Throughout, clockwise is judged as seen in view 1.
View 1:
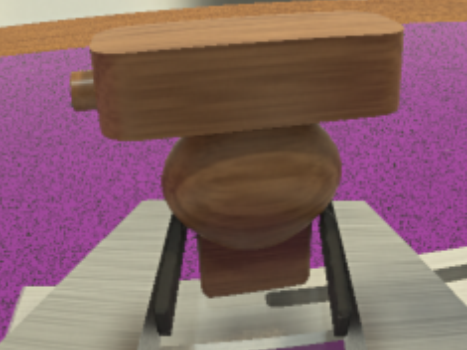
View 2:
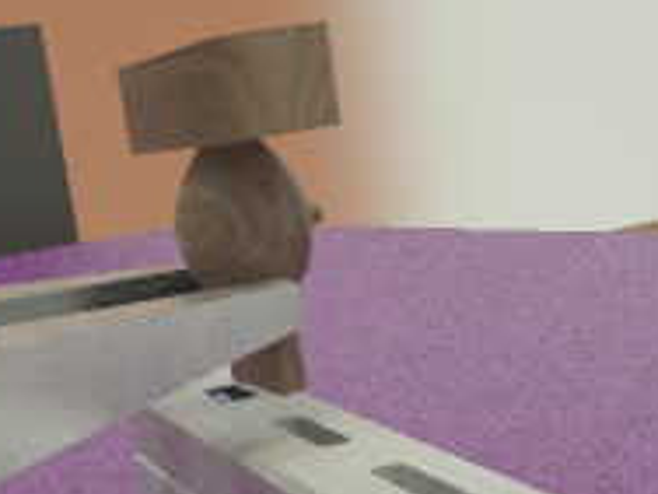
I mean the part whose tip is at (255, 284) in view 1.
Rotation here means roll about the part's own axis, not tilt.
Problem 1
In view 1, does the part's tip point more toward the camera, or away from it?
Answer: away

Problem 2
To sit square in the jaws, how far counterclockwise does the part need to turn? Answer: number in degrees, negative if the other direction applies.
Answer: -11

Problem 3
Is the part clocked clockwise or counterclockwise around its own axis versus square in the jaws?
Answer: counterclockwise
